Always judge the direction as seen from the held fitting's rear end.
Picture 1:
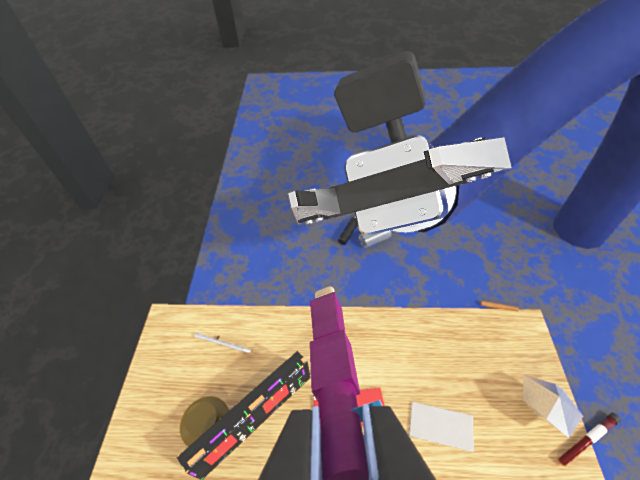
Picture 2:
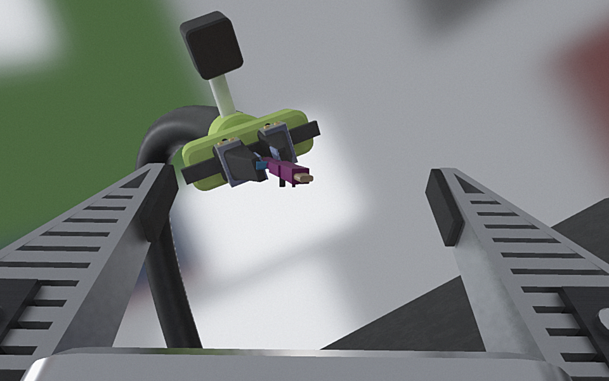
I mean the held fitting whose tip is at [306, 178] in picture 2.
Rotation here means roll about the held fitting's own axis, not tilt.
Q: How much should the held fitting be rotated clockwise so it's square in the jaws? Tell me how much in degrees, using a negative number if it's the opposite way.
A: 19
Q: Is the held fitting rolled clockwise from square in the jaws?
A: no
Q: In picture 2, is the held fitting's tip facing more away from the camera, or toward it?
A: toward
